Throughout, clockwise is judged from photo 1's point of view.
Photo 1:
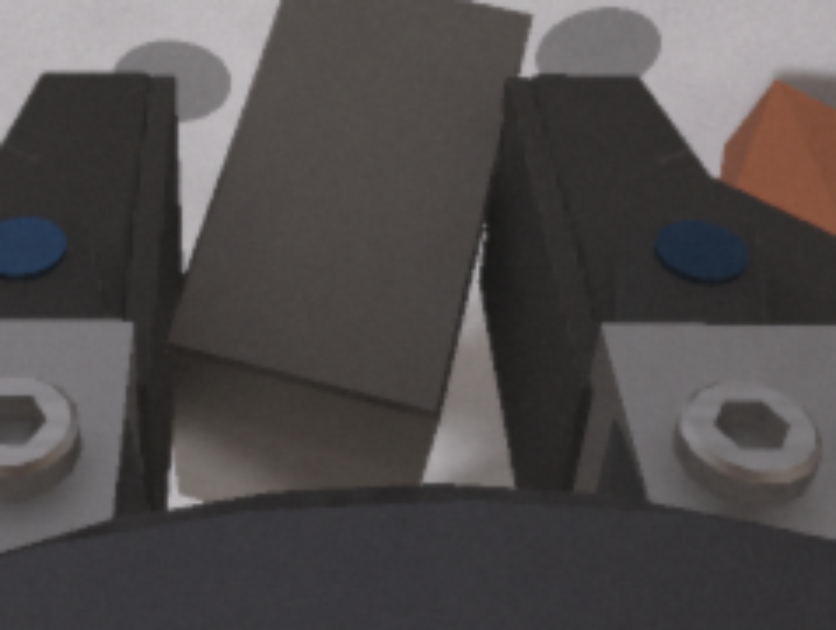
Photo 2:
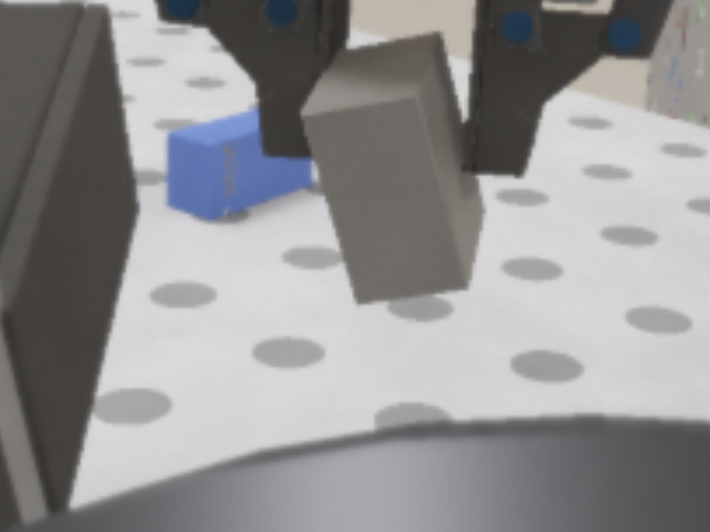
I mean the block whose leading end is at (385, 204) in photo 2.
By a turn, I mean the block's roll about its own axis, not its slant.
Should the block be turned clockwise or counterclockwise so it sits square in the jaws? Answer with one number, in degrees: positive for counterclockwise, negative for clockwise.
15.5

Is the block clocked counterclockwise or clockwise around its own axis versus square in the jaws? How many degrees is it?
Clockwise, 15.5°

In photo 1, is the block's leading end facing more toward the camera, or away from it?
Away
